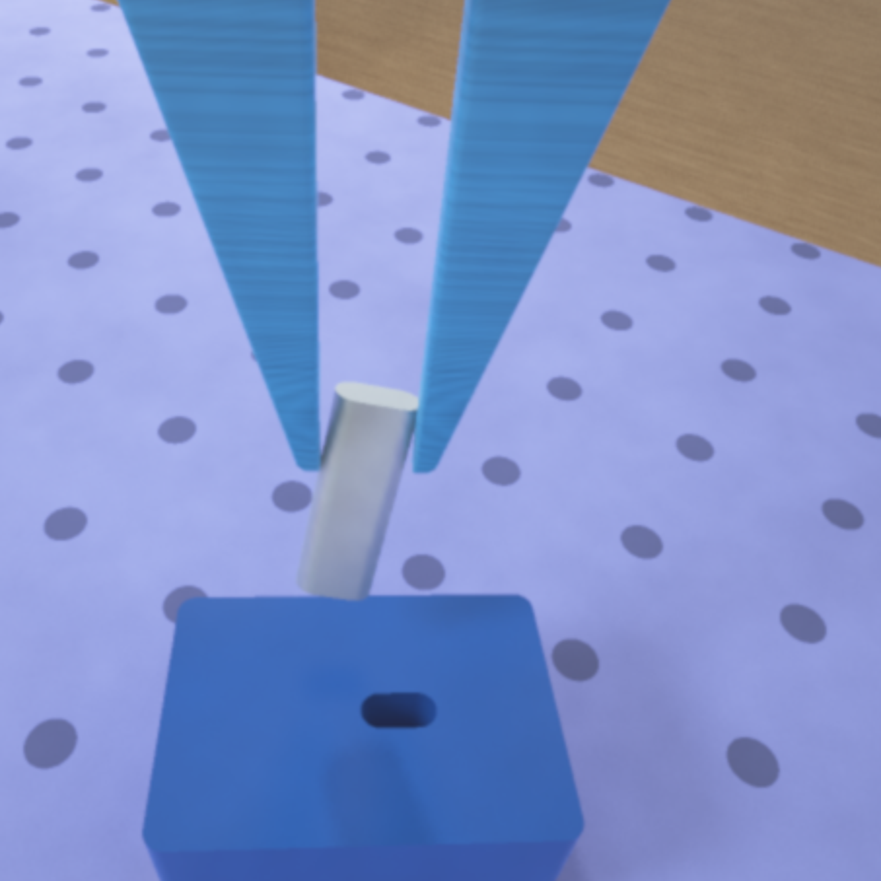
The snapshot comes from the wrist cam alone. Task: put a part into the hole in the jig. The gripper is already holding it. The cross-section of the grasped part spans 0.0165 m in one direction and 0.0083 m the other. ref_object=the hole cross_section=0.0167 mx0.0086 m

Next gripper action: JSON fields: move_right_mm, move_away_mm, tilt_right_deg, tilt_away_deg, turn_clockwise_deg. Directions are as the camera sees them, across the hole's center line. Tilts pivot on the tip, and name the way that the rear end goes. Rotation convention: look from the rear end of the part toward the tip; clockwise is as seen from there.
{"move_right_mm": 15.9, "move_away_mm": -17.5, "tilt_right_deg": -9, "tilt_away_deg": -13, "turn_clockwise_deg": -2}
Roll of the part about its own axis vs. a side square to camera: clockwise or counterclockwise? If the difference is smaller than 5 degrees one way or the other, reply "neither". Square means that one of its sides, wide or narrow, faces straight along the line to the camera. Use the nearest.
Counterclockwise
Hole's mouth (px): (398, 710)
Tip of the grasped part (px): (333, 585)
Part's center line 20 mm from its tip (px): (351, 509)
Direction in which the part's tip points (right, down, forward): [-0.20, 0.83, 0.51]
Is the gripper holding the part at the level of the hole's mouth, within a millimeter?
No
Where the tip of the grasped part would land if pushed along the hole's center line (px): (332, 638)
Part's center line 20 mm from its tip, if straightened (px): (333, 521)
